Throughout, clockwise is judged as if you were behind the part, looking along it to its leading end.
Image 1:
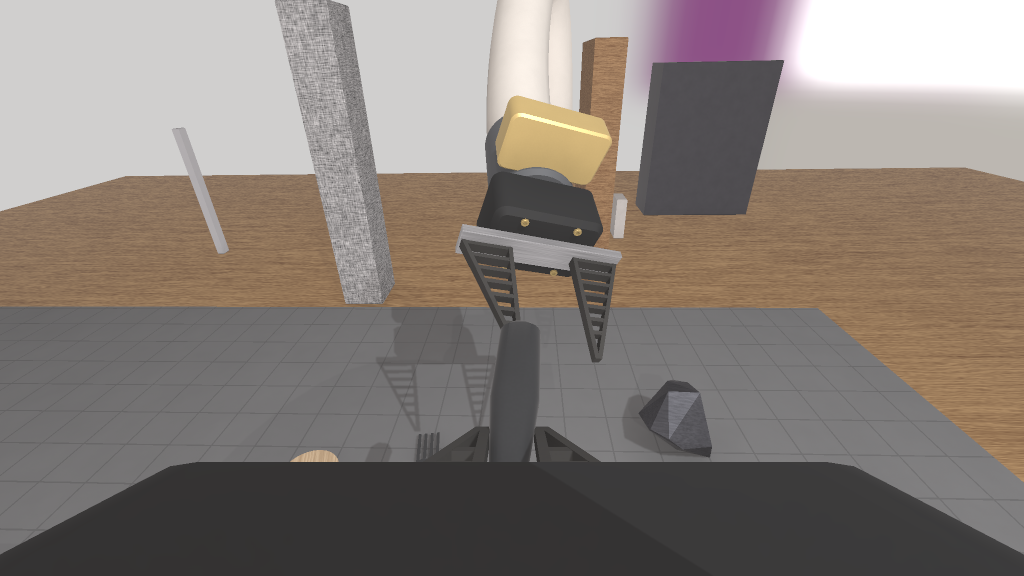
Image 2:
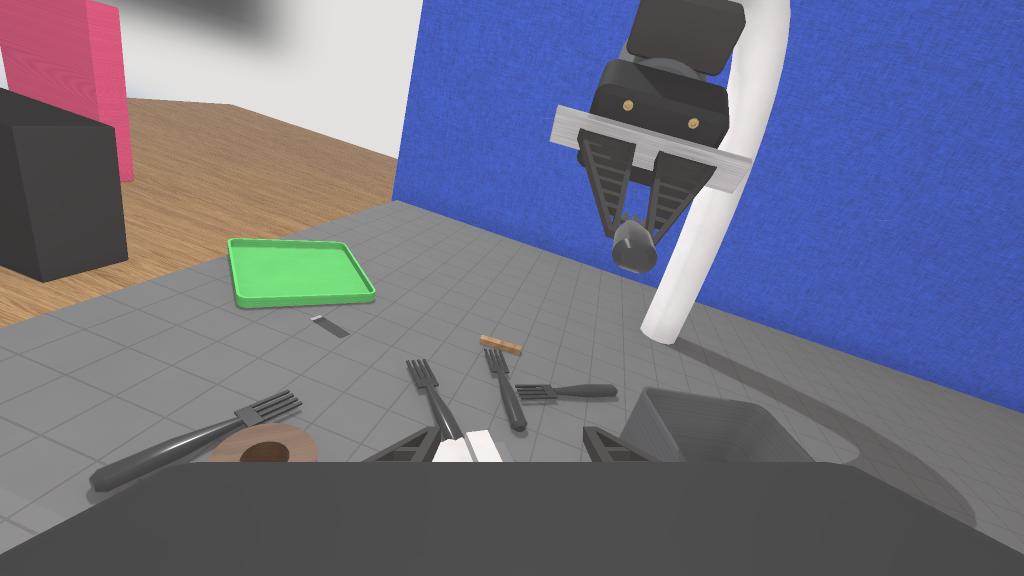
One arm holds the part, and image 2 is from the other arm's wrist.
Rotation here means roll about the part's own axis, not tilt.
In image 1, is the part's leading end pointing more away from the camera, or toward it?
away
